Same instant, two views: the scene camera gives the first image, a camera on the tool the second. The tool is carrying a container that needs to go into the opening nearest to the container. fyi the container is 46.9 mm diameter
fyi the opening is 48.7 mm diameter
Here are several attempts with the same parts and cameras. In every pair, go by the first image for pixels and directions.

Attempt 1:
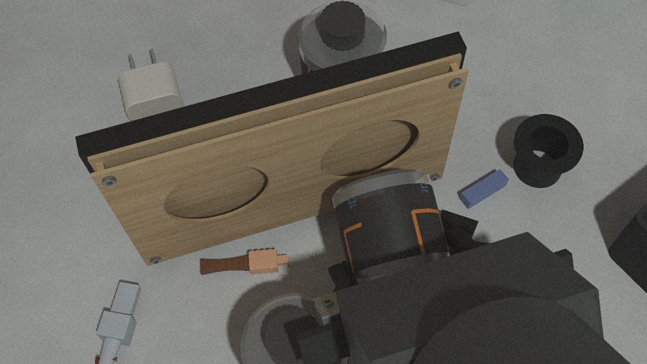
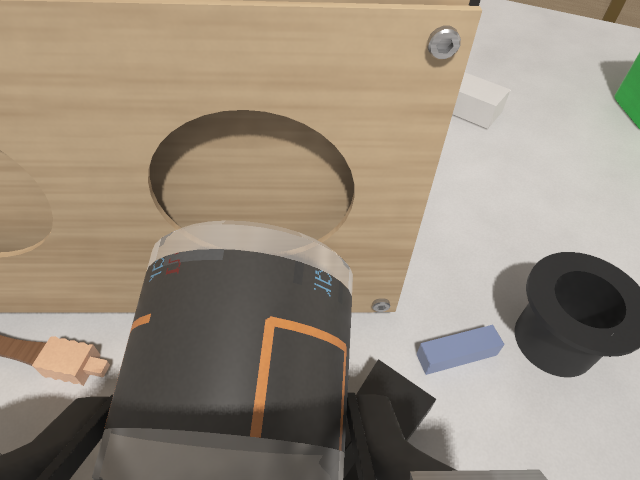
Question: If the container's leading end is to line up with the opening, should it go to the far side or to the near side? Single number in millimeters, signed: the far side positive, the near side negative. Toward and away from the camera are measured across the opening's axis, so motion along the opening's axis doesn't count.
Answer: -10
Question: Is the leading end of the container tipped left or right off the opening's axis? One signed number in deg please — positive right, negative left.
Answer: +8
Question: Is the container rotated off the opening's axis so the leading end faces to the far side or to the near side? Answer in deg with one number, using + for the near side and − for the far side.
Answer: +12
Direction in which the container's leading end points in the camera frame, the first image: [-0.21, -0.95, 0.24]
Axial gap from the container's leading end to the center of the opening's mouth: 13 mm

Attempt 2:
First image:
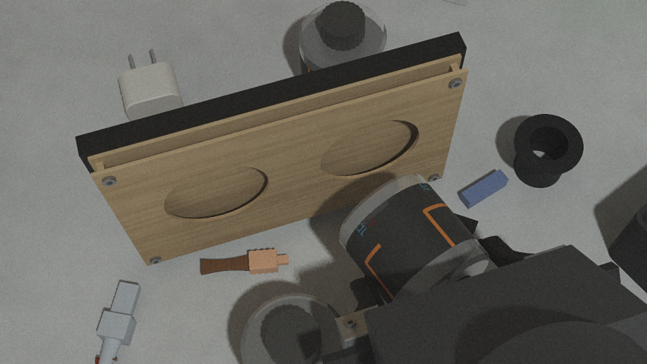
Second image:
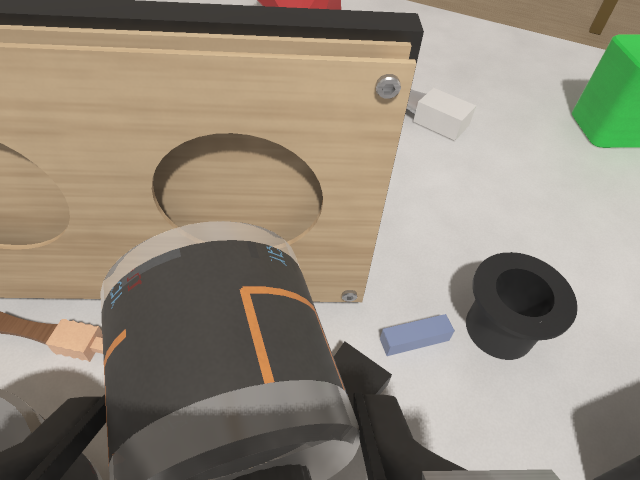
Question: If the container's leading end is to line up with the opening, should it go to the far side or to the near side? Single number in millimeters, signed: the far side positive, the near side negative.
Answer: +2
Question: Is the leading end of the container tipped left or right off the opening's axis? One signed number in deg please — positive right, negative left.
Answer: -17
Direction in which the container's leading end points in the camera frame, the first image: [-0.57, -0.73, 0.38]
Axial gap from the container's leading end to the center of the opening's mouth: 29 mm

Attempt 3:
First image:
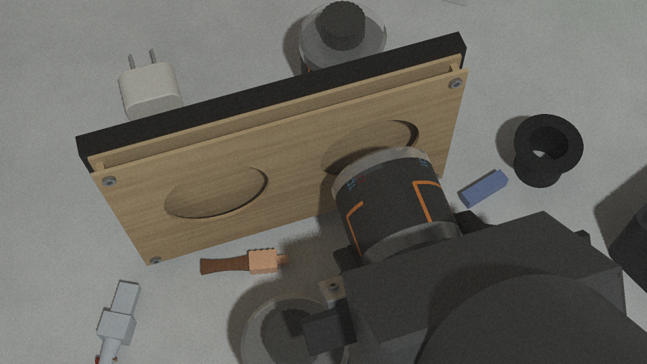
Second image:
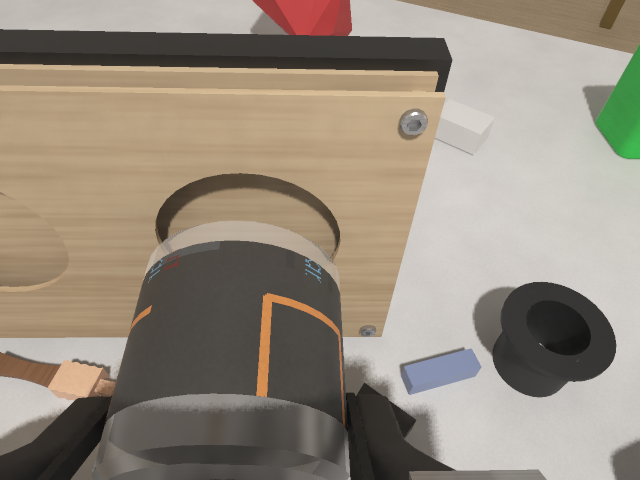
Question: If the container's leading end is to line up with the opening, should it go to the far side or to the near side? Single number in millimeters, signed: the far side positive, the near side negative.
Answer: 0
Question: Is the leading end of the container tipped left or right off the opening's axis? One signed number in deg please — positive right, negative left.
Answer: 0
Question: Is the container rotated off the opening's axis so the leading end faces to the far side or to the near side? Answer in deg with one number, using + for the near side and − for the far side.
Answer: 0
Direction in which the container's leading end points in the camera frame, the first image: [-0.30, -0.84, 0.44]
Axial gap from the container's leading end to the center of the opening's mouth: 12 mm

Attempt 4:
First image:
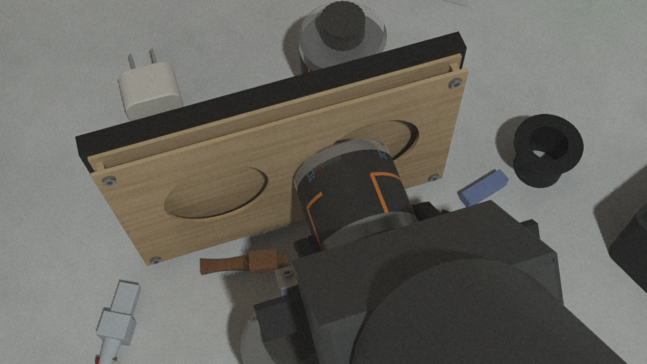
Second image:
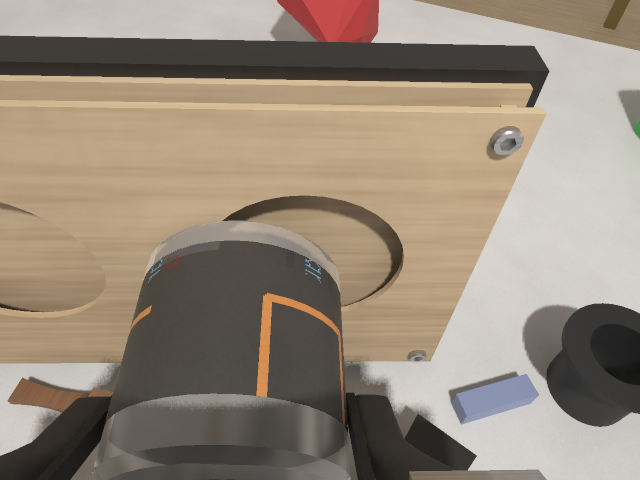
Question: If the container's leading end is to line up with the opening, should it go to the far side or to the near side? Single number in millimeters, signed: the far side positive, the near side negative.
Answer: -2
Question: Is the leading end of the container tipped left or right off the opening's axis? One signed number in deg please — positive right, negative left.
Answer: 0
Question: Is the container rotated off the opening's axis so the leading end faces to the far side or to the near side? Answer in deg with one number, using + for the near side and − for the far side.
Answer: 0
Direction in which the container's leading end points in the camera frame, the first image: [-0.30, -0.84, 0.44]
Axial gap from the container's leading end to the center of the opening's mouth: 0 mm

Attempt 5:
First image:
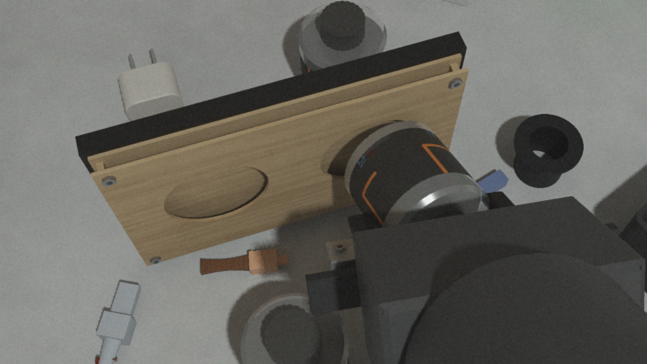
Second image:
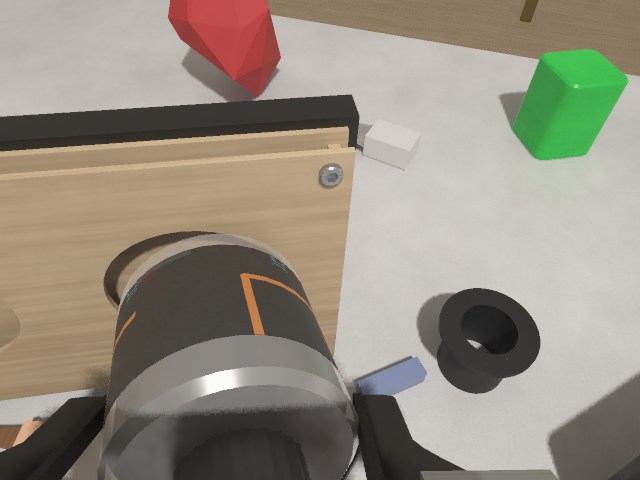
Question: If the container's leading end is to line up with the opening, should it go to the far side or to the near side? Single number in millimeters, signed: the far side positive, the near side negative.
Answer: +3
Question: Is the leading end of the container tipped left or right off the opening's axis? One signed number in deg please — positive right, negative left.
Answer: -11
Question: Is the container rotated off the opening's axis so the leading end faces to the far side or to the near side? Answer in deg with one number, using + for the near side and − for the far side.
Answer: -17
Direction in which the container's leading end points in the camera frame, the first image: [-0.39, -0.61, 0.69]
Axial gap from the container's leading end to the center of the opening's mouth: 10 mm

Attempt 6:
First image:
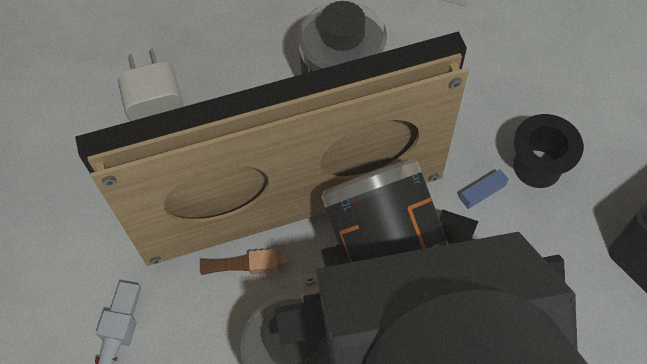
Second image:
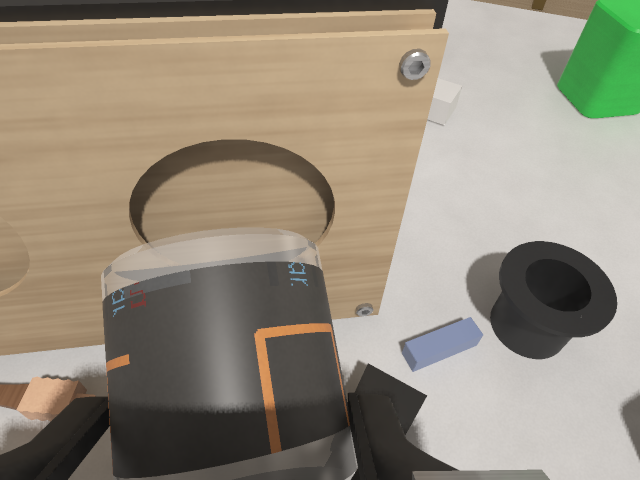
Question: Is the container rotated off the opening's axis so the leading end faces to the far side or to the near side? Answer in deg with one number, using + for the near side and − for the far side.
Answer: +24
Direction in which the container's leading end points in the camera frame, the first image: [-0.35, -0.94, 0.04]
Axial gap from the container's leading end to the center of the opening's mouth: 12 mm
